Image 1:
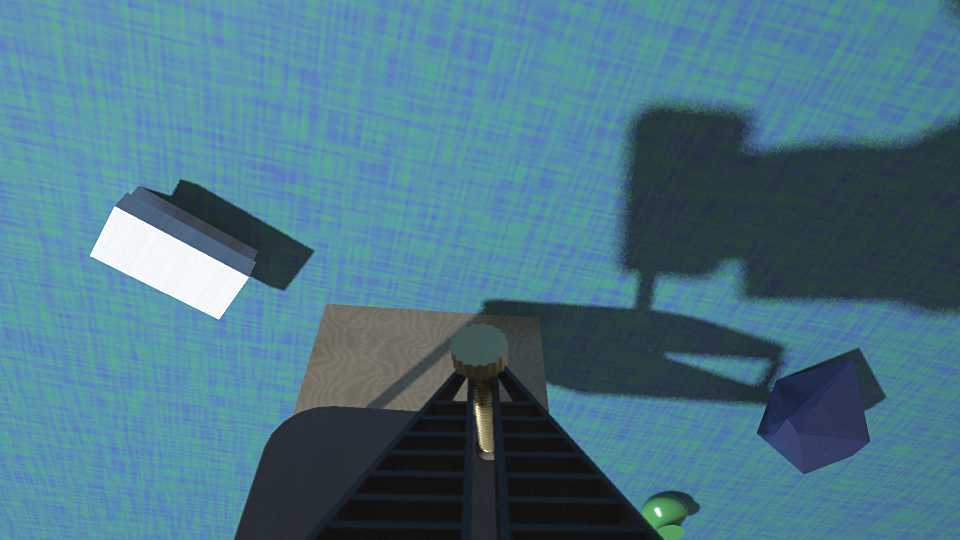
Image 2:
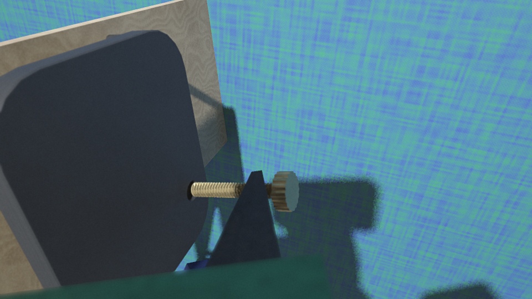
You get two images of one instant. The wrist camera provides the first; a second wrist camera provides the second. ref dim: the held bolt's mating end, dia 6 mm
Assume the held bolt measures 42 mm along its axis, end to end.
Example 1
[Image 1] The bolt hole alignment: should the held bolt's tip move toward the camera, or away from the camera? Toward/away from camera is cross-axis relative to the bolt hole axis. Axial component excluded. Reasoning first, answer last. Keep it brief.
Image 1: tip at (489, 443), bolt hole at (489, 448)
Image 2: tip at (195, 189), bolt hole at (192, 190)
Let g be the gap along the axis, d the offset away from image 1's camera, and s the offset to the right in image 1
s ≈ -0.2 mm
In image 1 it looks 1.2 mm out along the axis: 0.6 g + 0.8 d = 1.2
In image 2 it looks 0.9 mm out along the axis: 0.88 g + 0.41 d + 0.25 s = 0.9
Solving: g = 0.6 mm, d = 1.1 mm
Answer: Toward
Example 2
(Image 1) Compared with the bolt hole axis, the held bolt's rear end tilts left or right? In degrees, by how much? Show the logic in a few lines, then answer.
Tip at (489, 443)
30 mm back along its center line: (482, 375)
If it were straight, that would be at (500, 371)
The difference has a component of 17.0 px left
At about 3.86 px/mm, that's 17.0 / 3.86 = 4.4 mm
Its rear end leans asin(4.4 / 30) = 8° that way, so its tip points right
Answer: Left, 8°
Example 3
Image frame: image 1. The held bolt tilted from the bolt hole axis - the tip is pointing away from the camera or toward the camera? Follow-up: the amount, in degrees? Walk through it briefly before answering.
Tip at (489, 443)
30 mm back along its center line: (482, 375)
If it were straight, that would be at (500, 371)
The difference has a component of 5.8 px toward the camera
At about 2.83 px/mm, that's 5.8 / 2.83 = 2.0 mm
Its rear end leans asin(2.0 / 30) = 4° that way, so its tip points away from the camera
Answer: Away, 4°
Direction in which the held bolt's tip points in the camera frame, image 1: [0.08, 0.76, 0.64]
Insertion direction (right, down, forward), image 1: [-0.08, 0.79, 0.61]
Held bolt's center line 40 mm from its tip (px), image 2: (287, 191)
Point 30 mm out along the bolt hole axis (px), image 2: (262, 200)
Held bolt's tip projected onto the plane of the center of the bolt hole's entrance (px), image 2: (193, 189)
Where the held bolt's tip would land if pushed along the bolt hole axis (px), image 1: (489, 445)
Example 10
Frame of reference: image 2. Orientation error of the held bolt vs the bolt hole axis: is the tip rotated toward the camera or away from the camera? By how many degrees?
Away, 8°
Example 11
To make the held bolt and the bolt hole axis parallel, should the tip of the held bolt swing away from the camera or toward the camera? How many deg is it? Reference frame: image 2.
Toward, 8°
